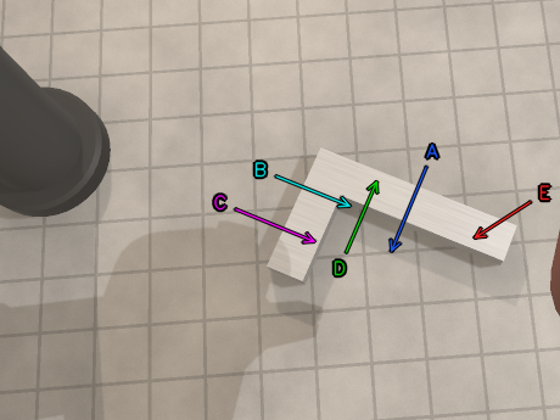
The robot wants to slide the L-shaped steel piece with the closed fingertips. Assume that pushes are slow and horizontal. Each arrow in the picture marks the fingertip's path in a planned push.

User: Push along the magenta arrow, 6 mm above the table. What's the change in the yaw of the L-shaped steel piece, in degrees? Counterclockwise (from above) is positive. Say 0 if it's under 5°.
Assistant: 11

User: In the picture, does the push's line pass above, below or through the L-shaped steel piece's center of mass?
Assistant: Below it

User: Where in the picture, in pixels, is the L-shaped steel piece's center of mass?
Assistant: (378, 214)

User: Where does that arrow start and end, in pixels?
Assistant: From (235, 209) to (314, 241)
